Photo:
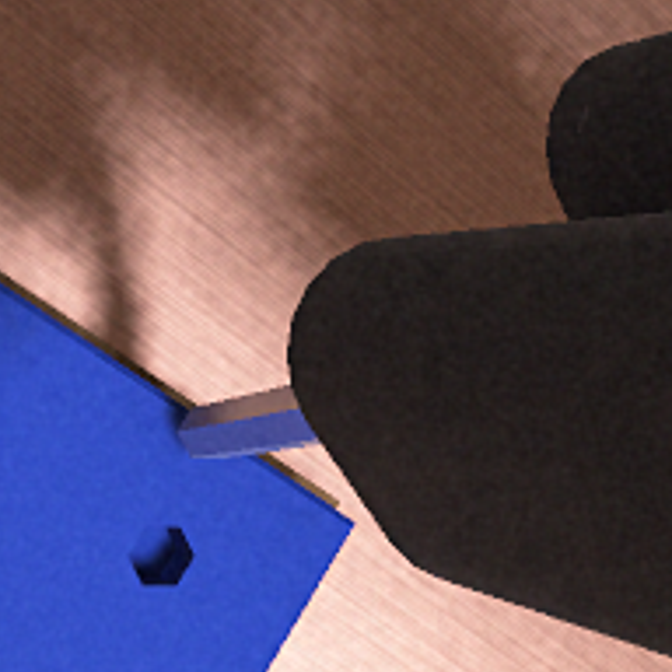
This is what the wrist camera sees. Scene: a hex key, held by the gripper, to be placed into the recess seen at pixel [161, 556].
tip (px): (203,433)
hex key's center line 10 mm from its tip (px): (252,424)
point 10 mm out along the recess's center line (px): (197,572)
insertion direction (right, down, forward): [-0.41, 0.04, 0.91]
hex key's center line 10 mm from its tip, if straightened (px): (243,439)
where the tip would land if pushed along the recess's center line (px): (199,432)

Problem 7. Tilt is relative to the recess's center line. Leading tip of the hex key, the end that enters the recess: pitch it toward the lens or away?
Away

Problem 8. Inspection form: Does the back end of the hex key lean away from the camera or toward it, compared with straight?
The back end leans 2° away from the camera.

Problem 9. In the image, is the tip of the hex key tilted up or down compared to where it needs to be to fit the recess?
down

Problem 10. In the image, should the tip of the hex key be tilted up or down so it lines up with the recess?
up

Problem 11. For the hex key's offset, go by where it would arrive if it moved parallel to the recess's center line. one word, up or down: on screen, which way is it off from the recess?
up

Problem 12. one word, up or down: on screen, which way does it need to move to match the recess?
down
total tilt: 7°
